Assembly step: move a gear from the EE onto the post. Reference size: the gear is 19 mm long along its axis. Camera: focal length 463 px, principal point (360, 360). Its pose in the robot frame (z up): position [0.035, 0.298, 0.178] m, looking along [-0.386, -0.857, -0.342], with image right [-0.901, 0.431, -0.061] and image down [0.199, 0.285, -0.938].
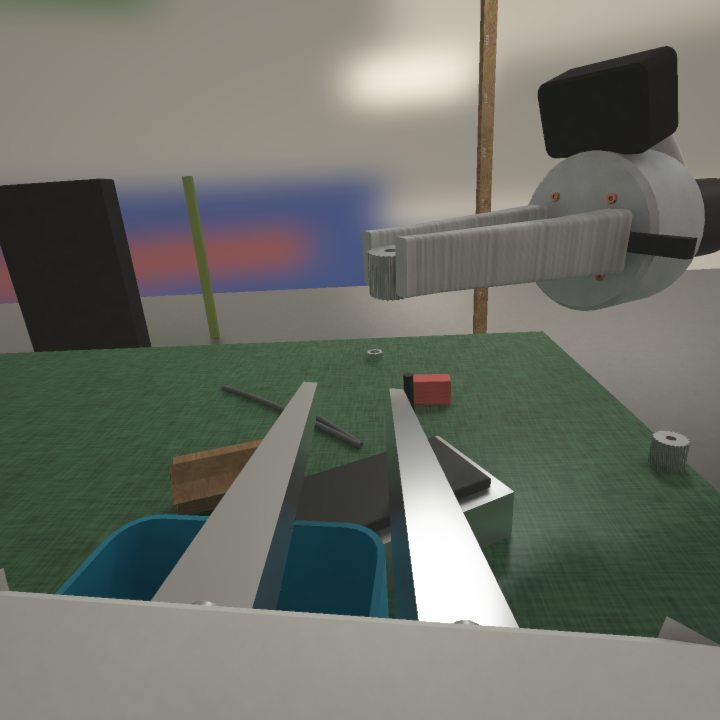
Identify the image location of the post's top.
(408, 374)

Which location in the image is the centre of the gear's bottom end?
(392, 292)

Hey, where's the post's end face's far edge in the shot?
(408, 372)

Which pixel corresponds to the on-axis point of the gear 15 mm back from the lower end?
(391, 259)

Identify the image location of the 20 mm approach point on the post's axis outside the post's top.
(407, 335)

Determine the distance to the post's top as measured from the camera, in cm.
22.7 cm

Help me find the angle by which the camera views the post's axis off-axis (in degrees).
68 deg

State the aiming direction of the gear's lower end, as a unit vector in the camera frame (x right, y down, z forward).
[0.06, 0.89, 0.45]

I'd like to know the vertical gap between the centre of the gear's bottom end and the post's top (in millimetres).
42.0 mm

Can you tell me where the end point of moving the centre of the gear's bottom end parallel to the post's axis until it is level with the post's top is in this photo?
(395, 380)

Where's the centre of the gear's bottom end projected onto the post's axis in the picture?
(406, 289)

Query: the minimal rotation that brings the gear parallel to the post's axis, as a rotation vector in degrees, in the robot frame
[6, -3, 0]

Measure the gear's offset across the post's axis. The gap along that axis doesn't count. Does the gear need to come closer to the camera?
No.

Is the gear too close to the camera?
Yes.

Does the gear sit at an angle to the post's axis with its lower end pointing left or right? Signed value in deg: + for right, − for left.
0

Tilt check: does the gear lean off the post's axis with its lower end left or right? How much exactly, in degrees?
0 deg

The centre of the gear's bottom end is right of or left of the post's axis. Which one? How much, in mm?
left, 6.2 mm

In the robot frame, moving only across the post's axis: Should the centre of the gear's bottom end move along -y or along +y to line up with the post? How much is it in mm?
-y, 2.7 mm

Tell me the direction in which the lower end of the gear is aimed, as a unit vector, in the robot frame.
[-0.06, -0.11, -0.99]

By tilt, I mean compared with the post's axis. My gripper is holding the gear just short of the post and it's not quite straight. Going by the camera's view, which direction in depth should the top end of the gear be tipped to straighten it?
Away from the camera

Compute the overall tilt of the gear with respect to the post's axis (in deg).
7 deg
